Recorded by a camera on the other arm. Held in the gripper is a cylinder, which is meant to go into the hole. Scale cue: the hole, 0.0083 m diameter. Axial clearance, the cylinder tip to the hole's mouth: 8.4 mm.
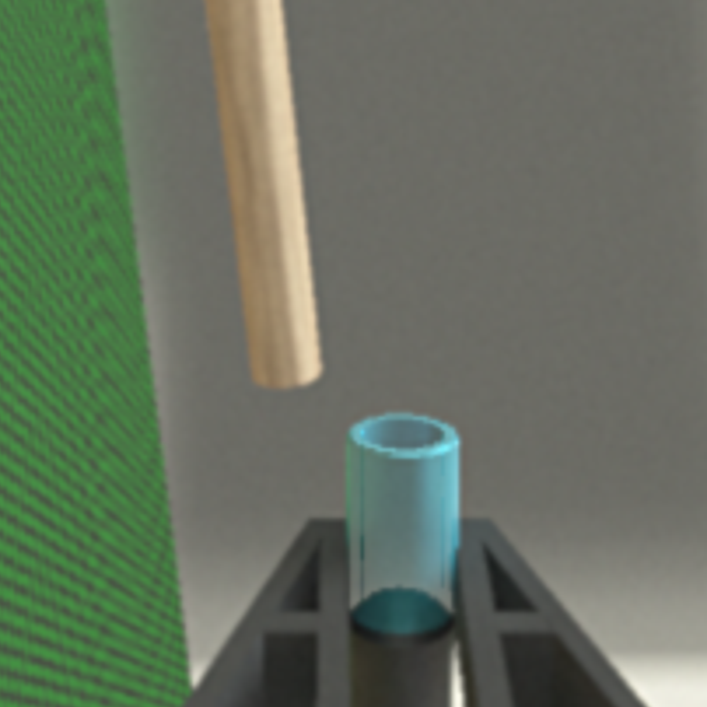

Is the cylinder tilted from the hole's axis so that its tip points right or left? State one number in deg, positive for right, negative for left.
+6

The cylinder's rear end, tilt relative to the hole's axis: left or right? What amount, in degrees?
6° left

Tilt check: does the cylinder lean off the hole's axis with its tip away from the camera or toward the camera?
away

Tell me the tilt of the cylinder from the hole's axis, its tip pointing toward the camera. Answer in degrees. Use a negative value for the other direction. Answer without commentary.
-5

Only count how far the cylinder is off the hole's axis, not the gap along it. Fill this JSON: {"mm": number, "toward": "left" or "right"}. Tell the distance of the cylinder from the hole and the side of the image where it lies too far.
{"mm": 11.3, "toward": "left"}

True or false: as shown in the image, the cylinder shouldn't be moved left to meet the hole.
True

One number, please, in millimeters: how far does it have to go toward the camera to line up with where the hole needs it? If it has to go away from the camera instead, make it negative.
-6.2 mm

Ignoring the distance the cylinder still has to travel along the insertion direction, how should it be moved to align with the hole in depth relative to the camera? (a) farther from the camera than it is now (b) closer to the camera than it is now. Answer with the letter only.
a
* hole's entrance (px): (402, 433)
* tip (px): (286, 373)
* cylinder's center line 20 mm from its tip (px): (262, 170)
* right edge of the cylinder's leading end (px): (320, 370)
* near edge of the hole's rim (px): (404, 449)
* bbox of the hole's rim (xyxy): [361, 418, 444, 449]
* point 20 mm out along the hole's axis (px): (404, 238)
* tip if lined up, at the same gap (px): (403, 352)
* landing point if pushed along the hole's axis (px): (286, 457)
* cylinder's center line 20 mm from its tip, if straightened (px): (284, 164)
